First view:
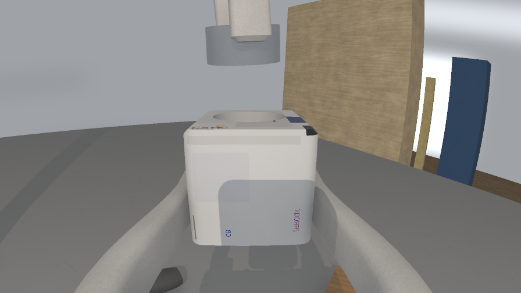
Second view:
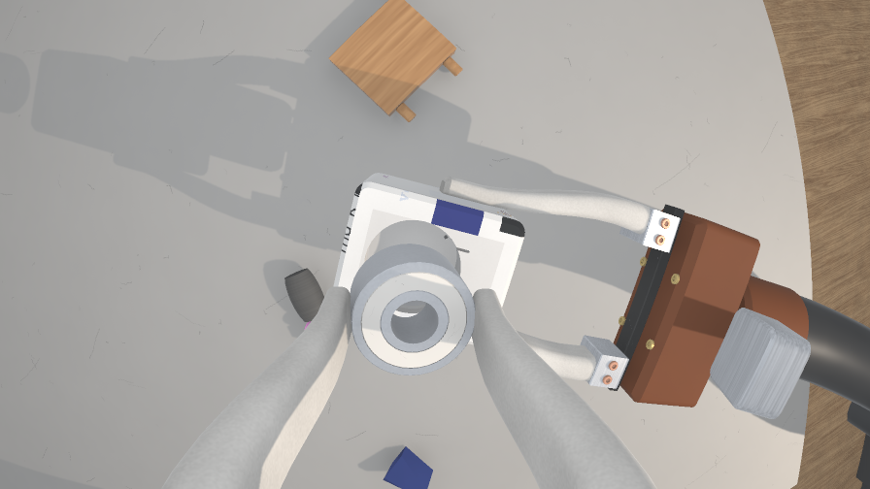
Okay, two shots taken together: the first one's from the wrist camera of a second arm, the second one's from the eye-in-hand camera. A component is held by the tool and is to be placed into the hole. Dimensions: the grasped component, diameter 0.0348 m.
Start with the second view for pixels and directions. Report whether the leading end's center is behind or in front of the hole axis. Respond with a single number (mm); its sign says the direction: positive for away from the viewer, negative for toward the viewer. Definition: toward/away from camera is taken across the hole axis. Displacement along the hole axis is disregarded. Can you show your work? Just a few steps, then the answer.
The second view: leading end at (406, 297), hole at (412, 267)
The first view: leading end at (243, 61), hole at (249, 115)
Let g be the gap along the axis, d the offset away from the second view's camera, and s the offset to the right in the second view
s ≈ -1.7 mm
In the second view it looks 9.2 mm out along the axis: 0.27 g + 0.96 d + 0.02 s = 9.2
In the first view it looks 26.2 mm out along the axis: 0.99 g - 0.03 d - 0.14 s = 26.2
Solving: g = 26.3 mm, d = 2.2 mm
Final answer: 2.2
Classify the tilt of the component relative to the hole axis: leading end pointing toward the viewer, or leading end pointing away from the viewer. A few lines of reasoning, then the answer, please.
Leading end at (406, 297)
10 mm back along its center line: (411, 311)
If it were straight, that would be at (405, 309)
The difference has a component of 2.1 px away from the viewer
At about 3.24 px/mm, that's 2.1 / 3.24 = 0.6 mm
Its tail end leans asin(0.6 / 10) = 3° that way, so its leading end points toward the viewer
Final answer: toward
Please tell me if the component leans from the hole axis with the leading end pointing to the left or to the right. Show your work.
Leading end at (406, 297)
10 mm back along its center line: (411, 311)
If it were straight, that would be at (405, 309)
The difference has a component of 5.2 px to the right
At about 3.48 px/mm, that's 5.2 / 3.48 = 1.5 mm
Its tail end leans asin(1.5 / 10) = 9° that way, so its leading end points to the left
Final answer: left
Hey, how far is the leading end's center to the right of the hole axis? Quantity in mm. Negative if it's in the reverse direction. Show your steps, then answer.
Leading end at (406, 297), hole at (412, 267)
Gap along the axis ≈ 26.3 mm
Pushed straight in, it lands at (407, 274)
Its miss has a component of 4.8 px to the left
Scale that way ≈ 2.77 px/mm
Offset = 4.8 / 2.77 = 1.7 mm
Final answer: -1.7
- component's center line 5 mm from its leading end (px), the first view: (243, 50)
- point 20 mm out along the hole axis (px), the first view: (249, 74)
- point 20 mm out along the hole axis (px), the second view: (412, 284)
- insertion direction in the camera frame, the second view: [-0.04, -0.22, 0.97]
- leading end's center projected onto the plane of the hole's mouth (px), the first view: (243, 115)
